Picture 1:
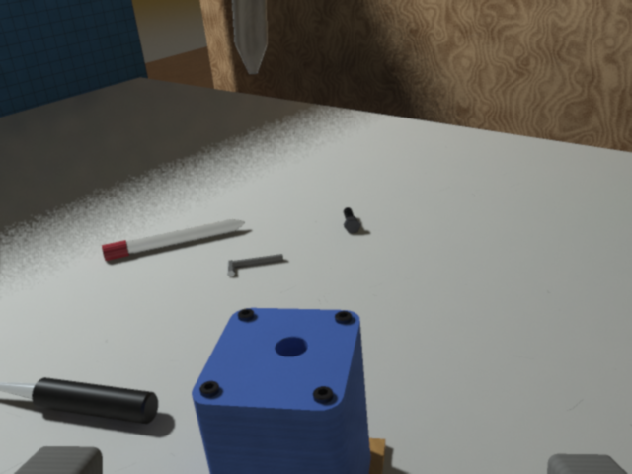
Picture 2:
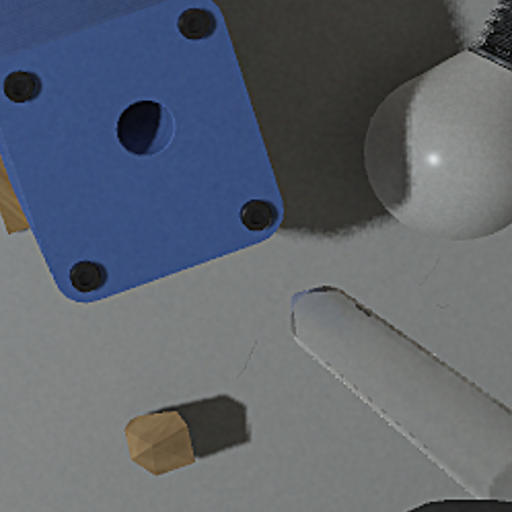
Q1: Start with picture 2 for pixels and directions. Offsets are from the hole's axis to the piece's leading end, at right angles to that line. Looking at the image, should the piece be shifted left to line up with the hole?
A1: No

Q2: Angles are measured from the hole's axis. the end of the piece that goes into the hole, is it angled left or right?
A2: left

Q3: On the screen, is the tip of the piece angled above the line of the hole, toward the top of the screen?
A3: No

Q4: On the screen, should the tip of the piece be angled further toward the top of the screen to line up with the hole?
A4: Yes

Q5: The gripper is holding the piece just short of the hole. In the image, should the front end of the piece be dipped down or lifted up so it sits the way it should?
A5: up
